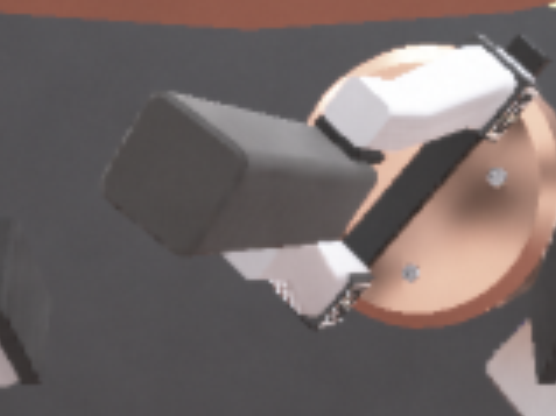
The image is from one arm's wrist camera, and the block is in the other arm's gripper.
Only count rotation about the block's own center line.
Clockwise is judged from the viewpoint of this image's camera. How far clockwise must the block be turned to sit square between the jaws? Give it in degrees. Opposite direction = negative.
+6
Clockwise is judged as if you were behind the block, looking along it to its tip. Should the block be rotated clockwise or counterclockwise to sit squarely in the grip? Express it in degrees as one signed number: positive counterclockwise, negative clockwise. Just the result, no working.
+6
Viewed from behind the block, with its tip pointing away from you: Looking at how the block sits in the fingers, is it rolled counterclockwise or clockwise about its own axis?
clockwise
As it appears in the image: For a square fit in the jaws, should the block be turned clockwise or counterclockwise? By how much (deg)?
6° clockwise
